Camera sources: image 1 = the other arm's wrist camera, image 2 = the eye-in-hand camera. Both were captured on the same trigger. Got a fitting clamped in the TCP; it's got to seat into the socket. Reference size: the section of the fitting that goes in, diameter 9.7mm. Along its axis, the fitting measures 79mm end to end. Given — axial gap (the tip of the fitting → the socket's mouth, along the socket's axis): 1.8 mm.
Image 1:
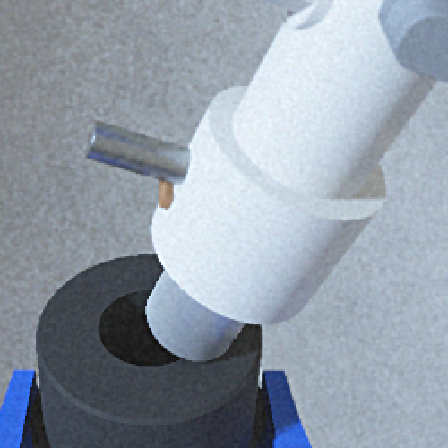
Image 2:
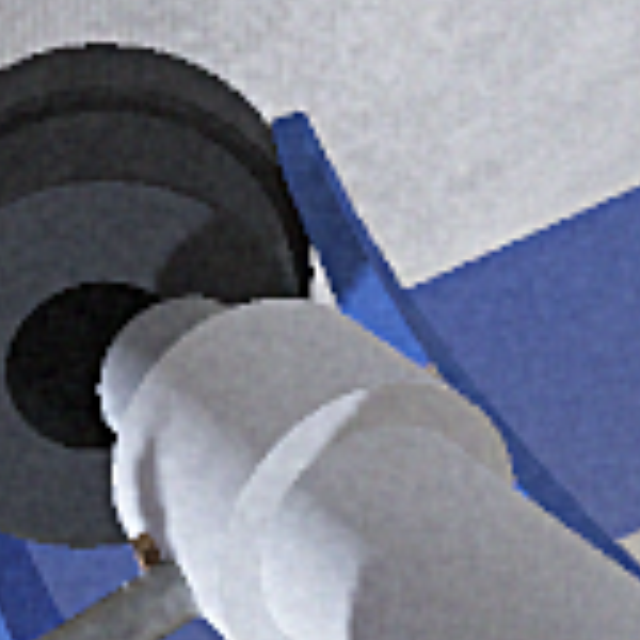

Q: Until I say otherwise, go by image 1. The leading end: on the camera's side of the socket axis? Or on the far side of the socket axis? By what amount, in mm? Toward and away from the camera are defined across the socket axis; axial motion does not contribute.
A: Camera's side, 1.1 mm
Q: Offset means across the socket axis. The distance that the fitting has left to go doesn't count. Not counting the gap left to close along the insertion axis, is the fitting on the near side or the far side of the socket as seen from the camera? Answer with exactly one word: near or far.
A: near
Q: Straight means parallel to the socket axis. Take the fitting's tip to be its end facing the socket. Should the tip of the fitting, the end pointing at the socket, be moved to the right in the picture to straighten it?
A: Yes
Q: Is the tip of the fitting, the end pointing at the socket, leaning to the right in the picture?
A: No
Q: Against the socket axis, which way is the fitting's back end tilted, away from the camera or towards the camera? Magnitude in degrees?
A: Towards, 6°
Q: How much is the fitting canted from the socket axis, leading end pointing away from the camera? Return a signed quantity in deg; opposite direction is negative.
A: 6
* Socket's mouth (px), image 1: (149, 326)
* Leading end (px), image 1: (187, 322)
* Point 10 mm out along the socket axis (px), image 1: (149, 254)
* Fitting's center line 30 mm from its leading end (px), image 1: (325, 103)
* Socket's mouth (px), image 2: (102, 367)
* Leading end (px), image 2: (175, 371)
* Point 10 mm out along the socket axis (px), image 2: (101, 440)
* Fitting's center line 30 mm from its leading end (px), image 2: (419, 578)
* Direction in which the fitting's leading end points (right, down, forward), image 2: [-0.60, -0.21, 0.77]
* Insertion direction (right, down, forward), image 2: [-0.27, -0.25, 0.93]
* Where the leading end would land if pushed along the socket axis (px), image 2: (174, 359)
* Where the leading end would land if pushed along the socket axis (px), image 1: (187, 335)
